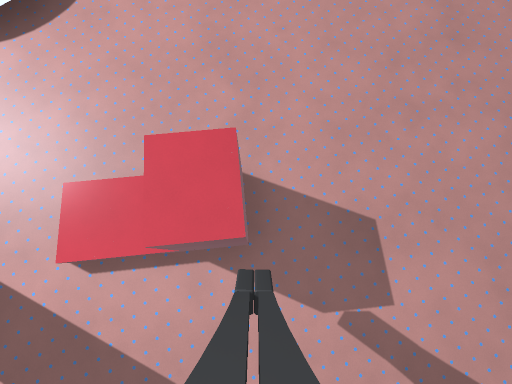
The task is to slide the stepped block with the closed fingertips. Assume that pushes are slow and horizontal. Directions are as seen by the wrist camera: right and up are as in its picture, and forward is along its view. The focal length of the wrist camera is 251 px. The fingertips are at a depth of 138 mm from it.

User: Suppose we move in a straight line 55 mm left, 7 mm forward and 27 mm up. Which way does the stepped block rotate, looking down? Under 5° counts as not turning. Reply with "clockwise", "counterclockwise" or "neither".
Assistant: clockwise
